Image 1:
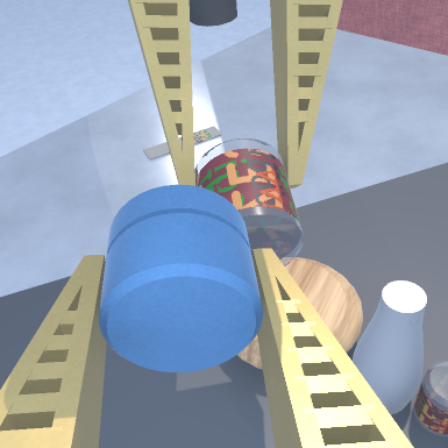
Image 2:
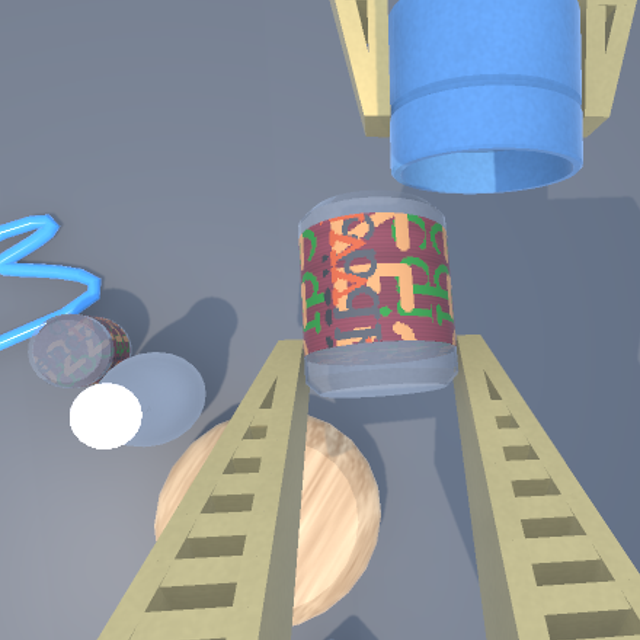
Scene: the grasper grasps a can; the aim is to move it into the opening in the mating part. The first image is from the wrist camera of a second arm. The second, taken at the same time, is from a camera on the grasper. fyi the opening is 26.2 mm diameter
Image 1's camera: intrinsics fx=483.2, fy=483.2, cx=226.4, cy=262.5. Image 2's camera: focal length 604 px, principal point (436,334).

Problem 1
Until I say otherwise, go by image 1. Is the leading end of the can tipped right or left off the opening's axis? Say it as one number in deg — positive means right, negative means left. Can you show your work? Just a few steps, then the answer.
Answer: Leading end at (255,254)
20 mm back along its center line: (242,193)
If it were straight, that would be at (244,204)
The difference has a component of 1.0 px left
At about 3.82 px/mm, that's 1.0 / 3.82 = 0.3 mm
Its back end leans asin(0.3 / 20) = 1° that way, so its leading end points right
Final answer: 1
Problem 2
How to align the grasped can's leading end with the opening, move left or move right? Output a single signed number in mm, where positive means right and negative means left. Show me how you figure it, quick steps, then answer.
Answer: Leading end at (255,254), opening at (179,241)
Gap along the axis ≈ 4.5 mm
Pushed straight in, it lands at (257,268)
Its miss has a component of 74.4 px right
Scale that way ≈ 4.55 px/mm
Offset = 74.4 / 4.55 = 16.4 mm
Final answer: -16.4
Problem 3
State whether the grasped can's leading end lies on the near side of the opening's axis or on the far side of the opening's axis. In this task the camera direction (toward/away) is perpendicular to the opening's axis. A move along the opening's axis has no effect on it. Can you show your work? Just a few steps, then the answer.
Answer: Image 1: leading end at (255,254), opening at (179,241)
Image 2: leading end at (372,214), opening at (485,174)
Let g be the gap along the axis, d the offset away from image 1's camera, and s the offset to the right in image 1
s ≈ 16.4 mm
In image 1 it looks -3.9 mm out along the axis: 0.65 g - 0.76 d + 0.09 s = -3.9
In image 2 it looks 5.6 mm out along the axis: 0.97 g + 0.22 d - 0.07 s = 5.6
Solving: g = 4.5 mm, d = 10.9 mm
Final answer: far side
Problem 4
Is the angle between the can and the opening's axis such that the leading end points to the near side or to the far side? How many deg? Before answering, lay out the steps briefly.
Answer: Leading end at (255,254)
20 mm back along its center line: (242,193)
If it were straight, that would be at (244,204)
The difference has a component of 12.6 px to the near side
At about 3.12 px/mm, that's 12.6 / 3.12 = 4.0 mm
Its back end leans asin(4.0 / 20) = 12° that way, so its leading end points to the far side
Final answer: 12° to the far side
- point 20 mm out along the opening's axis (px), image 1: (176,187)
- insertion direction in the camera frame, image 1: [0.10, 0.68, -0.73]
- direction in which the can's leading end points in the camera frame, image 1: [0.13, 0.81, -0.57]
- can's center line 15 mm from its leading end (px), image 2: (378,303)
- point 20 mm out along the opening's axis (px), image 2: (489,305)
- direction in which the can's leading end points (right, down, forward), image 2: [-0.08, -0.98, 0.17]
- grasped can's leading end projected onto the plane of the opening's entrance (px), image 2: (371,187)
